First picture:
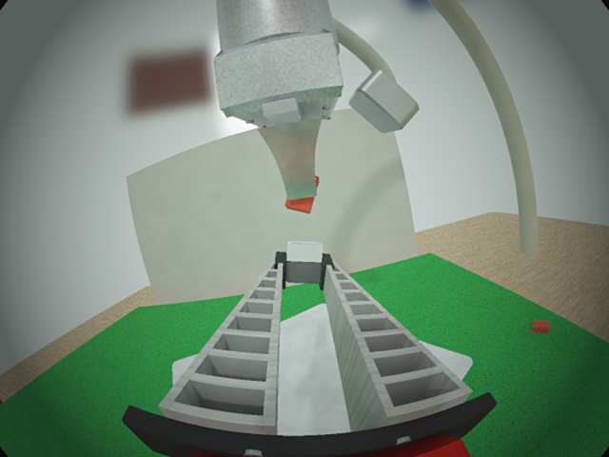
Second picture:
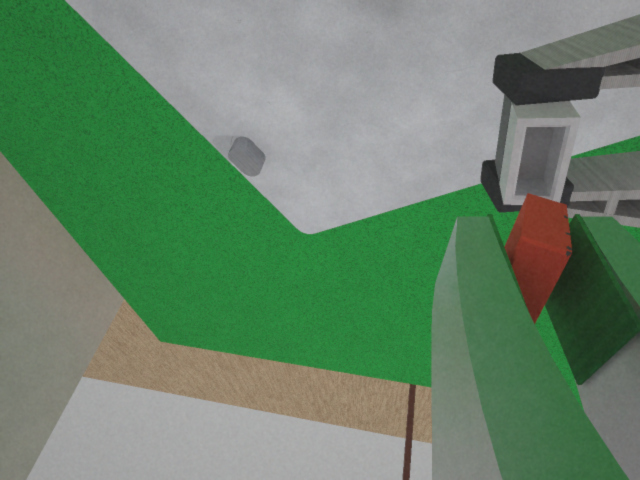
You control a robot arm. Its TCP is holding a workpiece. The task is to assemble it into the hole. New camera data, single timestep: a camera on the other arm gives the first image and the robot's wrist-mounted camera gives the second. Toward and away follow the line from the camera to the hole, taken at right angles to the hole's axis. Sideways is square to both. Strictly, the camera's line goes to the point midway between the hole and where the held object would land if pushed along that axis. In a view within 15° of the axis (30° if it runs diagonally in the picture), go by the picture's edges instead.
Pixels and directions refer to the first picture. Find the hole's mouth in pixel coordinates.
[304, 243]
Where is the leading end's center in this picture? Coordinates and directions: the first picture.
[297, 210]
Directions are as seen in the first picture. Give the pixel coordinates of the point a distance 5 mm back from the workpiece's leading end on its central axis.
[299, 202]
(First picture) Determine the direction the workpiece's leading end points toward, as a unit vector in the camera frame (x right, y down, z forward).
[-0.27, 0.95, -0.12]
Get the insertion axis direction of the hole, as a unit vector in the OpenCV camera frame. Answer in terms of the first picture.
[-0.06, 0.99, 0.10]
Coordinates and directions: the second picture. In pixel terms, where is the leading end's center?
[529, 235]
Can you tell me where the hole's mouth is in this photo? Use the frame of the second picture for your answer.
[539, 164]
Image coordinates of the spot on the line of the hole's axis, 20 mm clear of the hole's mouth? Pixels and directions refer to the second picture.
[558, 214]
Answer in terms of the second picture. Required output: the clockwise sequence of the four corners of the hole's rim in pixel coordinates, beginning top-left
[527, 128], [566, 127], [550, 197], [514, 196]
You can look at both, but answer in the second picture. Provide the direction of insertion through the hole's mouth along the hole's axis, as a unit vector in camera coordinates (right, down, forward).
[0.23, -0.58, 0.78]
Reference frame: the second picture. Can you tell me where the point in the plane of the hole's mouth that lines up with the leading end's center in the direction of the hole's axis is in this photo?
[516, 185]
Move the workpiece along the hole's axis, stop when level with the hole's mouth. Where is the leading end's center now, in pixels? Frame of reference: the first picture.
[295, 241]
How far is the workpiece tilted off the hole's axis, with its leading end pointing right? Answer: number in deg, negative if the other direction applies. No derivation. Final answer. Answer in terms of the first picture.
-13
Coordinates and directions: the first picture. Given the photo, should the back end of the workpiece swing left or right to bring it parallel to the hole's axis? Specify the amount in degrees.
13° left
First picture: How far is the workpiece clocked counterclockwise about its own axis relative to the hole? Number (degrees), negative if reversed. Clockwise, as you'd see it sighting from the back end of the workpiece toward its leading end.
-13
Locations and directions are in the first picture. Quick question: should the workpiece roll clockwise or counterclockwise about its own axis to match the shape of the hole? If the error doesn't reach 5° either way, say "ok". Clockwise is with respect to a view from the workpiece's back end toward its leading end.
Counterclockwise
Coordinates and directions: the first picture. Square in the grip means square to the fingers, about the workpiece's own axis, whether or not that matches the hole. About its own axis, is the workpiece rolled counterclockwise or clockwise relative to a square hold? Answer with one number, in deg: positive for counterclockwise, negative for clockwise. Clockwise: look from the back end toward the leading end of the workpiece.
-11
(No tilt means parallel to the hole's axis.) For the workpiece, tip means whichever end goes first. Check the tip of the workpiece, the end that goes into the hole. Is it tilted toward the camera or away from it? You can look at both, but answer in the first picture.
Toward the camera
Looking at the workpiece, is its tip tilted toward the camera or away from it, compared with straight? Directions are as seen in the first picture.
toward
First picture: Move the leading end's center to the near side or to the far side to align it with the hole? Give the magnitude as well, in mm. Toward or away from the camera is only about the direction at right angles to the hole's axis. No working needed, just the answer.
3.4 mm to the near side
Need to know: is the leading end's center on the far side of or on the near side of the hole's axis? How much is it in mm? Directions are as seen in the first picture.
3.4 mm to the far side
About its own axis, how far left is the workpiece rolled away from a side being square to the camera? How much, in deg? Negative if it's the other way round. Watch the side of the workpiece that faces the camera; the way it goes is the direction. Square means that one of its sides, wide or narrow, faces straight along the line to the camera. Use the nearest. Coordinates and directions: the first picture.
11
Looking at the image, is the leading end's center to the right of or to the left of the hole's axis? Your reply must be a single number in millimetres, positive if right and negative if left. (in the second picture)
-5.5
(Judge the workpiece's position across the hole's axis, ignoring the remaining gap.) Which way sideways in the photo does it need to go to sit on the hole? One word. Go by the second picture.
right
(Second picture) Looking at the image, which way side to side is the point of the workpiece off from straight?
Right
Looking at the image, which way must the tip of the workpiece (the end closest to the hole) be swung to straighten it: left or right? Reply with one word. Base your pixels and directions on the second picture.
left
